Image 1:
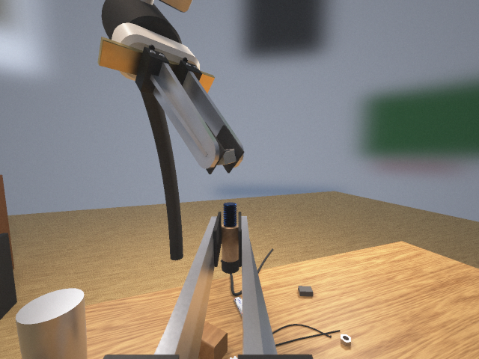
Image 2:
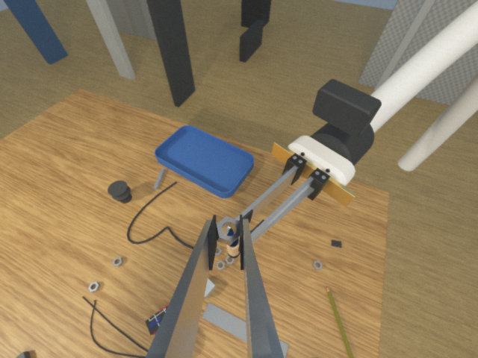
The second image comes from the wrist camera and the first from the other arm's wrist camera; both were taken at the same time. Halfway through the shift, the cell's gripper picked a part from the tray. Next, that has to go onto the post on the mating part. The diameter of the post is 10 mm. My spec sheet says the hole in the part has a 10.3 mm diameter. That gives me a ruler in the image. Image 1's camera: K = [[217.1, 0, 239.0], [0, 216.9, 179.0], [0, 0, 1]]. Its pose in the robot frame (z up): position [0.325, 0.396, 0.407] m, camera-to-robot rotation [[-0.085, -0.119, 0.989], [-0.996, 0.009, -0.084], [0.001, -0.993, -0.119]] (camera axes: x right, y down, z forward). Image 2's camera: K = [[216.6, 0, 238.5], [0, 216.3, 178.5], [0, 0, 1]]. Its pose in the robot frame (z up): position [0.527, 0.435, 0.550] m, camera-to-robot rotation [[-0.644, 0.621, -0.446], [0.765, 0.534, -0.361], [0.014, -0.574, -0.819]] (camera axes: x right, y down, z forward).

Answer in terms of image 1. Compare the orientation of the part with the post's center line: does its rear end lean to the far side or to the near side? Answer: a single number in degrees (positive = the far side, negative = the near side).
-10
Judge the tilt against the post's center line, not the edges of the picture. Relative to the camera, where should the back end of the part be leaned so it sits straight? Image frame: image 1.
Away from the camera
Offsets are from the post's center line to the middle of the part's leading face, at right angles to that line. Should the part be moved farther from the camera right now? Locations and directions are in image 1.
No
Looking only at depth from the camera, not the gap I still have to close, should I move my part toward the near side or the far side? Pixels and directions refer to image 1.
Toward the near side.
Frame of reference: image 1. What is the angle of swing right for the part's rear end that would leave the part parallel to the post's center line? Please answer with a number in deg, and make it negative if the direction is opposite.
+10
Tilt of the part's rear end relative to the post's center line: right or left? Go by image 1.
Left
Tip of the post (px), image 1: (229, 203)
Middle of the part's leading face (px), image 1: (225, 162)
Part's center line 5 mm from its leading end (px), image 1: (224, 155)
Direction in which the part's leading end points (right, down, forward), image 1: [0.17, 0.95, 0.27]
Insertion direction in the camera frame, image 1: [0.00, 1.00, 0.09]
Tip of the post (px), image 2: (232, 235)
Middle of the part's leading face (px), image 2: (226, 233)
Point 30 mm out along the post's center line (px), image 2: (231, 222)
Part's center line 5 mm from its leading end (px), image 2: (228, 230)
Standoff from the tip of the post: 29.7 mm
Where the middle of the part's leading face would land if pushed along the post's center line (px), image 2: (228, 245)
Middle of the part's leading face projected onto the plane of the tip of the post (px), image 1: (225, 201)
